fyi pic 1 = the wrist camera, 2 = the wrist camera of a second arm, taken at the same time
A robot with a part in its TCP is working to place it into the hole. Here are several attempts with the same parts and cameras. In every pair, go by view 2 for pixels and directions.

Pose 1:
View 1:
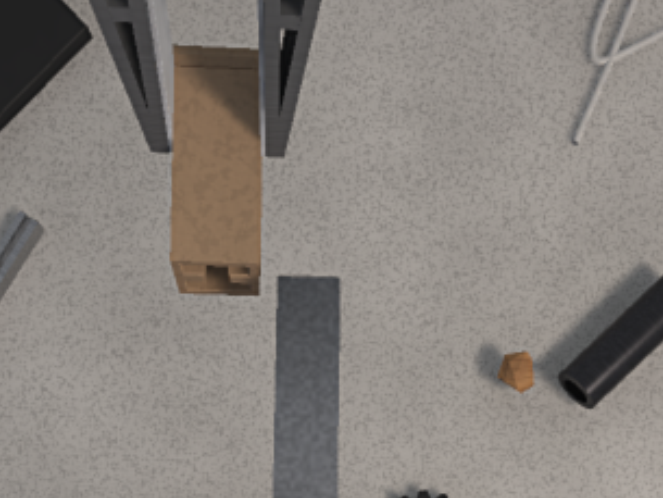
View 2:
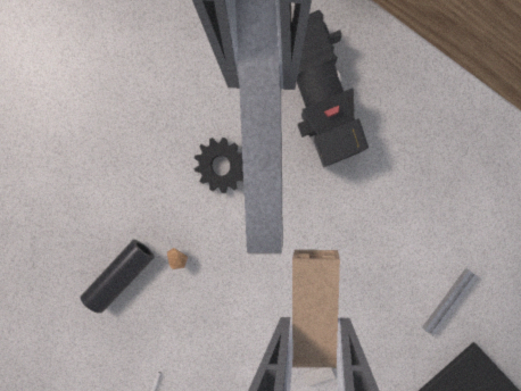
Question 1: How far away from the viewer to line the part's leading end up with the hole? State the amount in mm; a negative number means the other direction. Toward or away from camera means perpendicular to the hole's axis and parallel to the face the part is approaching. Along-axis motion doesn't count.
0.3

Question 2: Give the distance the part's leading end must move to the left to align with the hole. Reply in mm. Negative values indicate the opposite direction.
-14.3

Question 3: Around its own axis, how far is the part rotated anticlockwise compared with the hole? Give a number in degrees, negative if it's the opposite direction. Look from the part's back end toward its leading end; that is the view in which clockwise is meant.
2

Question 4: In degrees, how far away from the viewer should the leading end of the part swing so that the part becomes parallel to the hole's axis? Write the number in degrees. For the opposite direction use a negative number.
-2

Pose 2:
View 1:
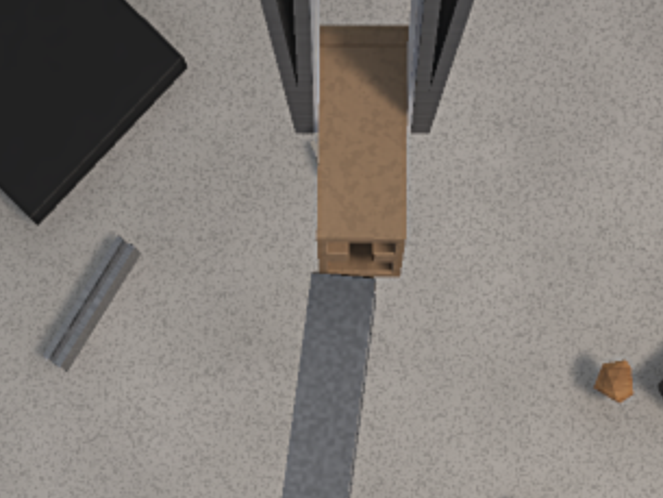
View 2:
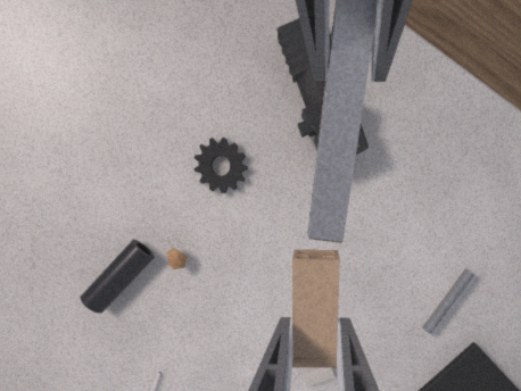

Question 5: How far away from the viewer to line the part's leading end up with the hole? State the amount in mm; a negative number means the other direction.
1.2

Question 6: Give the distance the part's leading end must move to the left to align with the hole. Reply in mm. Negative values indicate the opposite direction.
2.2

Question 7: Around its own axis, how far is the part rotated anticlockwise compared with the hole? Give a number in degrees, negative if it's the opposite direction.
3

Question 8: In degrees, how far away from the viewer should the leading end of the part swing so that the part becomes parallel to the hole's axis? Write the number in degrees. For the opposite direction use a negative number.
4
